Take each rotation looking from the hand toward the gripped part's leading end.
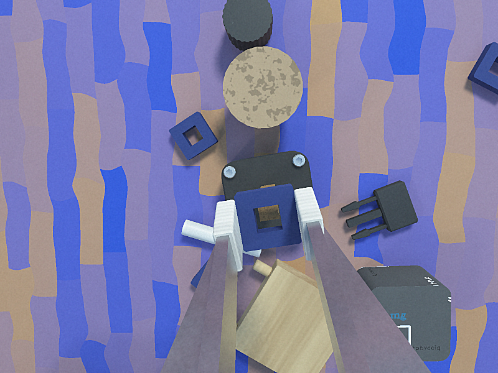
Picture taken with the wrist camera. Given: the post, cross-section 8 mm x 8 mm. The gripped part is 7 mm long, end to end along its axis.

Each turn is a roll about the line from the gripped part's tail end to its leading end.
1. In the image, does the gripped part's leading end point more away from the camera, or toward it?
Away
